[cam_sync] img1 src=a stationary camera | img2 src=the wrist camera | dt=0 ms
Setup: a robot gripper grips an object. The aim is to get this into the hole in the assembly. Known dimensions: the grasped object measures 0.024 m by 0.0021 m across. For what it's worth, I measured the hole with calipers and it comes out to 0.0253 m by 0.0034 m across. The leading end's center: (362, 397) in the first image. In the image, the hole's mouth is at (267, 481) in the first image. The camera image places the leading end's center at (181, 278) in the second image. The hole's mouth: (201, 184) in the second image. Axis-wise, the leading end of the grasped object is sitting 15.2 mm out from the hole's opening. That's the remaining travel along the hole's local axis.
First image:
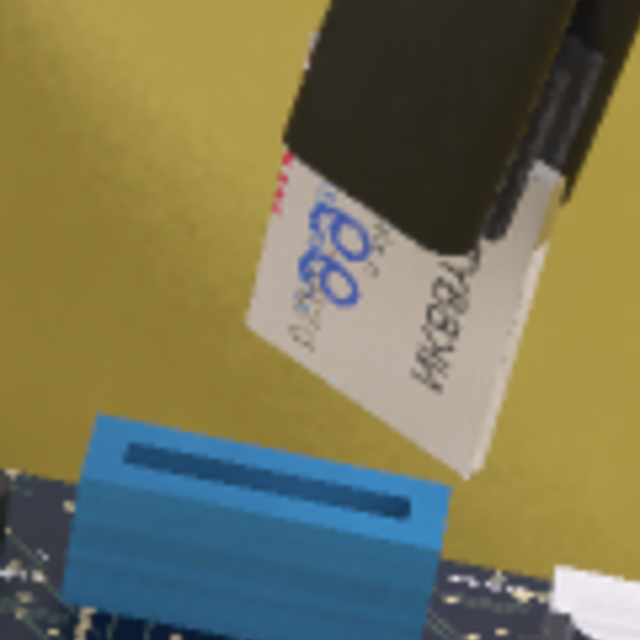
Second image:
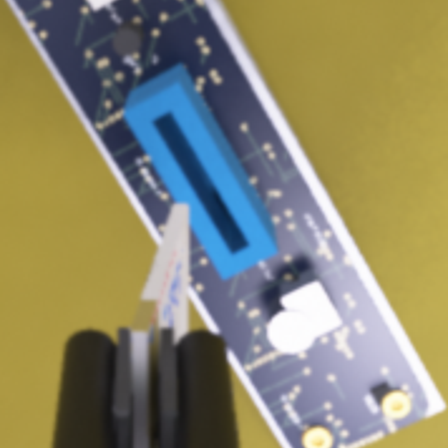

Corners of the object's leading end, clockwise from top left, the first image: (245, 327), (260, 316), (482, 469), (466, 481)
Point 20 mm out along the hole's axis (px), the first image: (304, 290)
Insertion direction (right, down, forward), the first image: [-0.17, 0.77, 0.62]
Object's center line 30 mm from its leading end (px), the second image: (143, 408)
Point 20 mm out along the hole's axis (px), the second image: (199, 232)
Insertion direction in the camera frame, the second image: [0.07, -0.30, 0.95]
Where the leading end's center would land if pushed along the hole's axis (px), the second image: (184, 238)
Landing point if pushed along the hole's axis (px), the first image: (332, 541)

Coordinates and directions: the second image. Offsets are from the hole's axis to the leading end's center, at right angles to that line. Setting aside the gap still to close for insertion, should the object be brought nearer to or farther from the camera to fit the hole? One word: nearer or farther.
nearer

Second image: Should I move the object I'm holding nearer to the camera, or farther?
I should move it nearer.

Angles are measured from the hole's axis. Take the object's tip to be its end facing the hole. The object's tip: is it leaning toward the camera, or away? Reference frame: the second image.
toward

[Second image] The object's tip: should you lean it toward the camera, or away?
away

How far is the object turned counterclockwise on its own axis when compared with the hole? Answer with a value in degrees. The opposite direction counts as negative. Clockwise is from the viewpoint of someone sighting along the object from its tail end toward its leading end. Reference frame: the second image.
-31

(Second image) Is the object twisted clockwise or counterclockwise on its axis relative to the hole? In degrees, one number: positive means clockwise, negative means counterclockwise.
31

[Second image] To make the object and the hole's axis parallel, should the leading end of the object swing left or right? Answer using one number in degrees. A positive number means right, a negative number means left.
-6

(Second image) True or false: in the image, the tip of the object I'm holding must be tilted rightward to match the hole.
False
